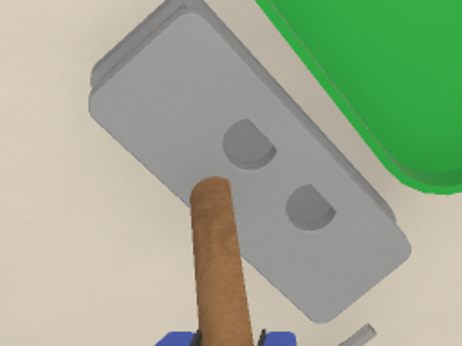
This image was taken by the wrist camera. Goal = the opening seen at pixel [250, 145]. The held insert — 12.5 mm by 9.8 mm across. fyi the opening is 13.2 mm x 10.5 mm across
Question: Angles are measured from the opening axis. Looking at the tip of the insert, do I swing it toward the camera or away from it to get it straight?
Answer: Away
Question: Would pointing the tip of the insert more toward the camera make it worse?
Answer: Yes
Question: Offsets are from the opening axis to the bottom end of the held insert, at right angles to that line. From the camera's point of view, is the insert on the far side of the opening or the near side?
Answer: The far side
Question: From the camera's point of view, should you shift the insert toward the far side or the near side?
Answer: The near side
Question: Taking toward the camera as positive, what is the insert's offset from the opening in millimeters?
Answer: -9.5 mm
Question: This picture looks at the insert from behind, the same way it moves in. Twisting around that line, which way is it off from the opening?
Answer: Clockwise.
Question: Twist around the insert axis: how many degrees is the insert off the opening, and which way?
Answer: 38°, clockwise
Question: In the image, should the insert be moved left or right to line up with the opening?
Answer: Right
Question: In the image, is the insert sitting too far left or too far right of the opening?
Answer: Left
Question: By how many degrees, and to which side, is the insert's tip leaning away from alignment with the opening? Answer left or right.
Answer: 2 degrees, right
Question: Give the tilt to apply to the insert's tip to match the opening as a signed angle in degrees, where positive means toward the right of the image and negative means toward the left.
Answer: -2°
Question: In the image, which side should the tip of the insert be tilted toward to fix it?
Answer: Left
